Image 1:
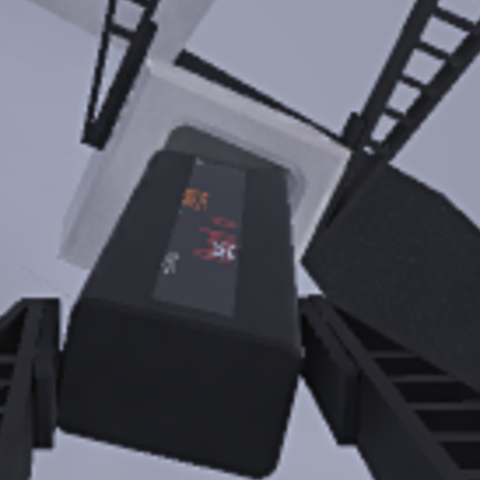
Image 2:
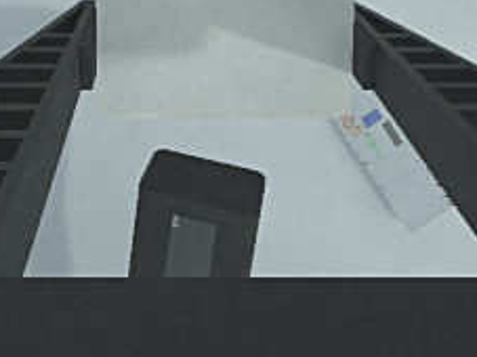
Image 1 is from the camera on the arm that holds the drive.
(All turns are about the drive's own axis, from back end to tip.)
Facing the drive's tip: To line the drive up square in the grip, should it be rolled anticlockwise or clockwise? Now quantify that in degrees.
11° clockwise
